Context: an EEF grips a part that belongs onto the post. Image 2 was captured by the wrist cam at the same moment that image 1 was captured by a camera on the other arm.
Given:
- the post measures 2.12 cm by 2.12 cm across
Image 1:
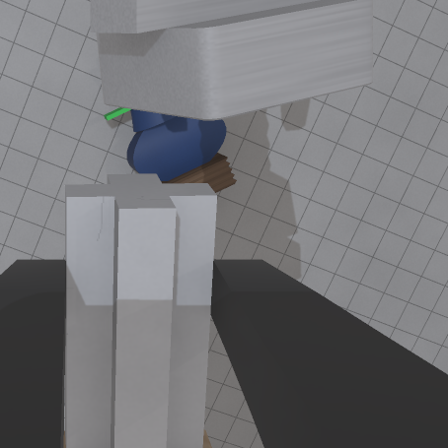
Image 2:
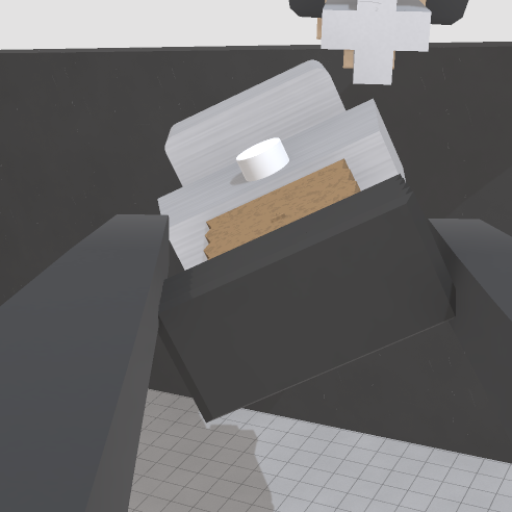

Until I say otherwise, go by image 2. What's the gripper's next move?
Swing the part's tail end 7° to the left, pivoting on its leading end. Twist it 26° clockwise, as seen from its tail end. Move the part 18.4 mm to the right and 26.0 mm toward the top of the picture. Then push it straight on.
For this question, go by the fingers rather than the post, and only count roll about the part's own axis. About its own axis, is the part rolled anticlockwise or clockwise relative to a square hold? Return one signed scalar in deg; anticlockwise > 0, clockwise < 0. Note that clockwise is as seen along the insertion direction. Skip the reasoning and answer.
26
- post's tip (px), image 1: [139, 189]
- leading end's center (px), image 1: [232, 94]
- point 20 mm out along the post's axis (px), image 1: [142, 46]
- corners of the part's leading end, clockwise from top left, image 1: [98, 104], [248, 72], [380, 82], [211, 122]
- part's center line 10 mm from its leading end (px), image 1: [228, 32]
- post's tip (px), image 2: [375, 30]
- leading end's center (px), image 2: [275, 167]
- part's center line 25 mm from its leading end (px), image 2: [282, 199]
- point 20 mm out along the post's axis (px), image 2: [377, 41]
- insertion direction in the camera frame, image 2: [0.14, -0.30, 0.94]
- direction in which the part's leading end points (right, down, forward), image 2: [0.02, -0.30, 0.95]
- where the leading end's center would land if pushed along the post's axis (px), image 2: [279, 156]
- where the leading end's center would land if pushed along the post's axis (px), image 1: [228, 153]
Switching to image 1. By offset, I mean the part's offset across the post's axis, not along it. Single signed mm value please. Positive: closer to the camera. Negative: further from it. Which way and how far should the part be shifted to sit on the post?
28.8
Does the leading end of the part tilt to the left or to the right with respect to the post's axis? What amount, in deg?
7° right
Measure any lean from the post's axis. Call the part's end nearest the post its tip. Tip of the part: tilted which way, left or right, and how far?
7° to the right
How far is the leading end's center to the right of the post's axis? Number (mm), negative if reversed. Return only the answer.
13.6
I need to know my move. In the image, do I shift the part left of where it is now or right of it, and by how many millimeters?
Left of it, 13.6 mm
